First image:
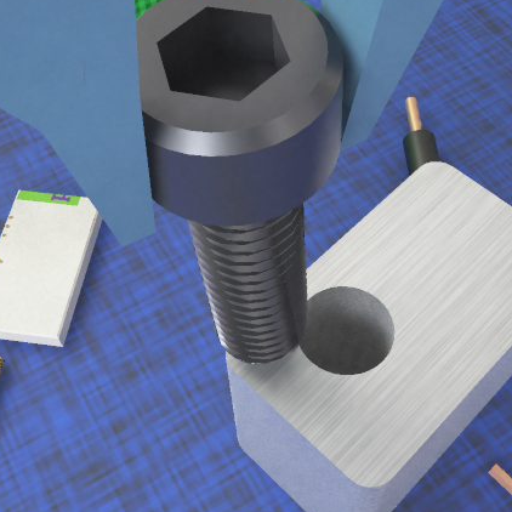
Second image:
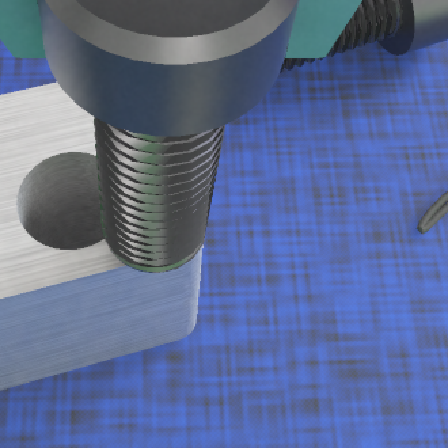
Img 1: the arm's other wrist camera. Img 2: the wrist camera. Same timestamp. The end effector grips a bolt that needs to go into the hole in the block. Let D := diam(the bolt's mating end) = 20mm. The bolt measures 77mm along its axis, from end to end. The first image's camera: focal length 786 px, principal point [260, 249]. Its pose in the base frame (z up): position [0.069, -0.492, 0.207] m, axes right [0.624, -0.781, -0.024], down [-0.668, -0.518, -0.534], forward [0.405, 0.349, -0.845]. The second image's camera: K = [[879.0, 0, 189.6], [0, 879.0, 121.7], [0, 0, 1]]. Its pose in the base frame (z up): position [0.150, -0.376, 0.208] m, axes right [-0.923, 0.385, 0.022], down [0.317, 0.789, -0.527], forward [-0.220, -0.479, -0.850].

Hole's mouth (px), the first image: [345, 329]
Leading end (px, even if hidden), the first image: [261, 323]
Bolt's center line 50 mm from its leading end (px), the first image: [240, 180]
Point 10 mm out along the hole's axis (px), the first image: [348, 307]
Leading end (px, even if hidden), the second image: [154, 225]
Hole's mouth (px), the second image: [71, 199]
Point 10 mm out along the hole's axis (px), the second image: [66, 175]
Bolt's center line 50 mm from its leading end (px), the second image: [162, 76]
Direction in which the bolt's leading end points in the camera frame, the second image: [-0.06, 0.51, 0.86]
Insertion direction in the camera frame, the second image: [-0.02, 0.53, 0.85]
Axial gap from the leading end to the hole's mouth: 5.1 mm
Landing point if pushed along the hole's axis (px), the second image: [154, 236]
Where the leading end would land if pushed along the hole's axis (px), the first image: [262, 334]
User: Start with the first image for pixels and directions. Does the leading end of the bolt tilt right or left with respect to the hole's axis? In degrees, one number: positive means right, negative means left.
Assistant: 2
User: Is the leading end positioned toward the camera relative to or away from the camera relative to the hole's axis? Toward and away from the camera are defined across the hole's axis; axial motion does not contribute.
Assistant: Toward
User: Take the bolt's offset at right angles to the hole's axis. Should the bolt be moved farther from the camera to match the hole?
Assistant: Yes
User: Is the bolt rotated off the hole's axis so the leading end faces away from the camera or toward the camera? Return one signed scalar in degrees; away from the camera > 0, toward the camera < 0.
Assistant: 0
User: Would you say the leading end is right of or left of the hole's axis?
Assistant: Left
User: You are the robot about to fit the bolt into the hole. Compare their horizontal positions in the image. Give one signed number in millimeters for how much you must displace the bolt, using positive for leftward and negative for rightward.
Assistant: -17.9 mm
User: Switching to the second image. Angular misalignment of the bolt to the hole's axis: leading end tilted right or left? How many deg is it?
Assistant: Left, 2 deg
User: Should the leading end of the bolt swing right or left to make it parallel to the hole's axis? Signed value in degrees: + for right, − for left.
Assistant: 2
